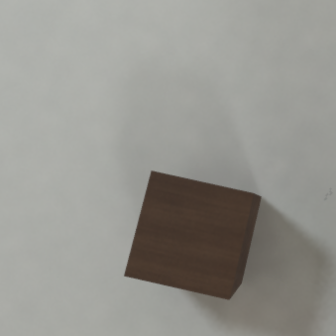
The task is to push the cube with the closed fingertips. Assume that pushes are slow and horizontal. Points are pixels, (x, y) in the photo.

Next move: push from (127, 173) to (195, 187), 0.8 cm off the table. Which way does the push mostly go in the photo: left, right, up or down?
right

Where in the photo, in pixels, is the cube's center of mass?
(200, 231)

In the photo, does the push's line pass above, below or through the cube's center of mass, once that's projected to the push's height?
Above it

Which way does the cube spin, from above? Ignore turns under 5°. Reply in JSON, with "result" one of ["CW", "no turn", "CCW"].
{"result": "CW"}
